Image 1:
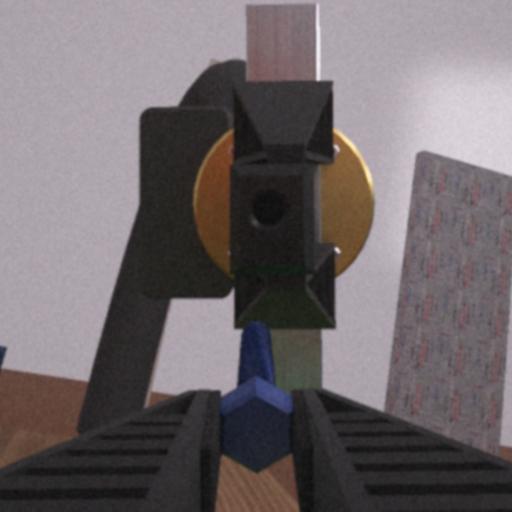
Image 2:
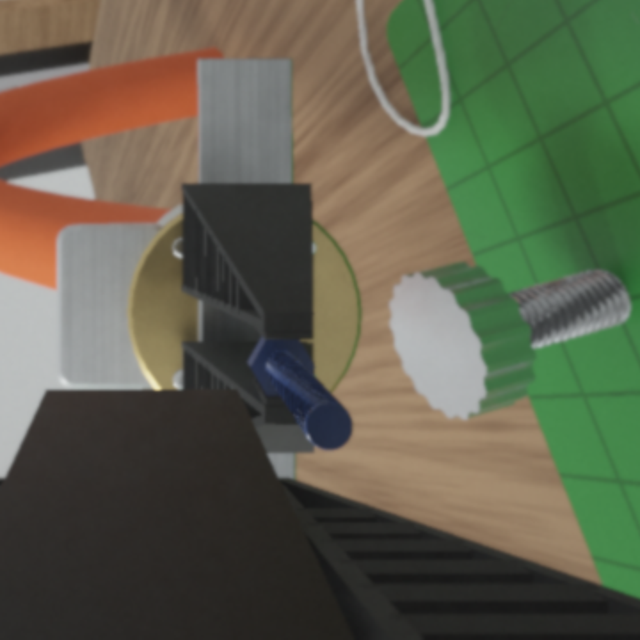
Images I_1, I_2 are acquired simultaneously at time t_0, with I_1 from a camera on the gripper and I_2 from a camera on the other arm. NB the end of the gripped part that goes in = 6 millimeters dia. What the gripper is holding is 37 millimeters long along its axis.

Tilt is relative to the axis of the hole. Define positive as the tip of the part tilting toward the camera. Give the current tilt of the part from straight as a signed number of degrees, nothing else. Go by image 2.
3
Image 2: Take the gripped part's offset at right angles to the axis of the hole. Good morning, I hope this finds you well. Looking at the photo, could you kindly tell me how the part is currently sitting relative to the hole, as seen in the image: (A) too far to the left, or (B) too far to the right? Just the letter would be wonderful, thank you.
B
